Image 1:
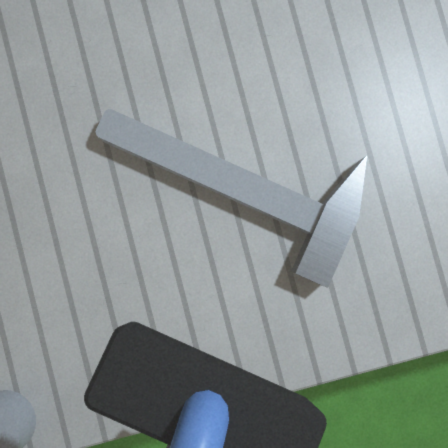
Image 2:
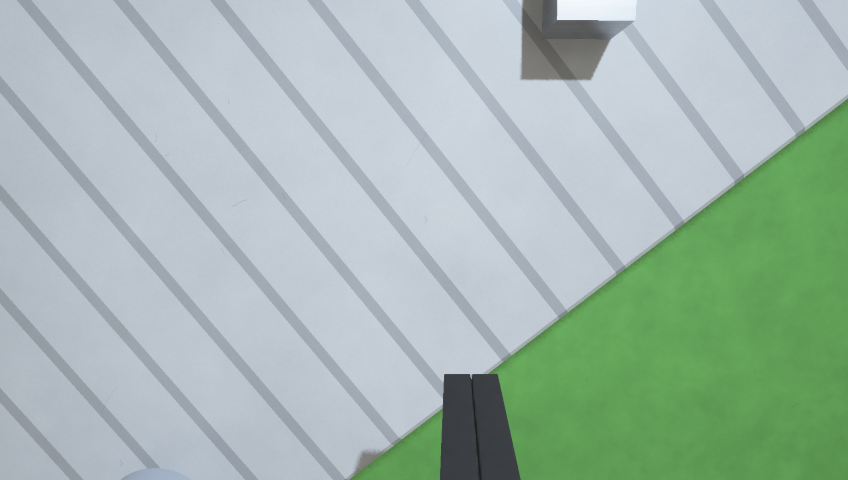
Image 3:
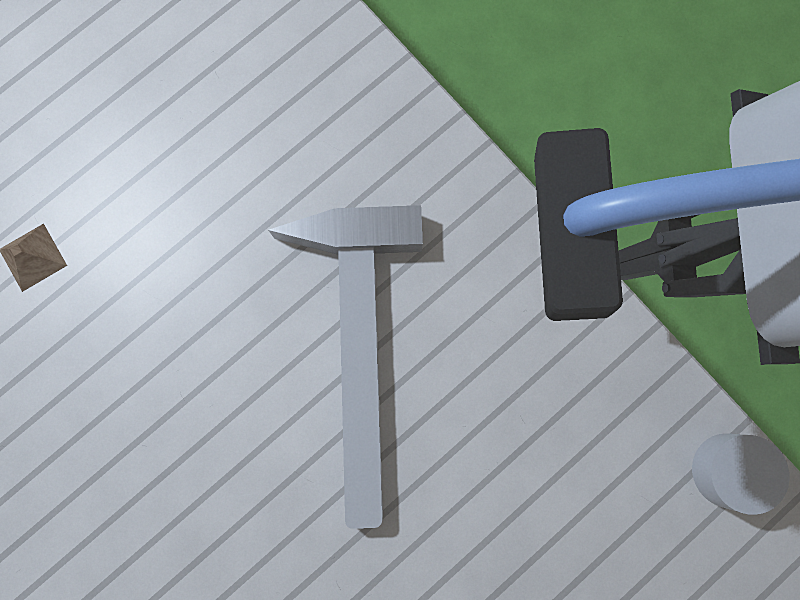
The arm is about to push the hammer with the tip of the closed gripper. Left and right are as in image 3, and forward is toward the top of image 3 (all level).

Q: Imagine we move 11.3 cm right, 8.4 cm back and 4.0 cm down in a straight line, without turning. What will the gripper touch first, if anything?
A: Nothing
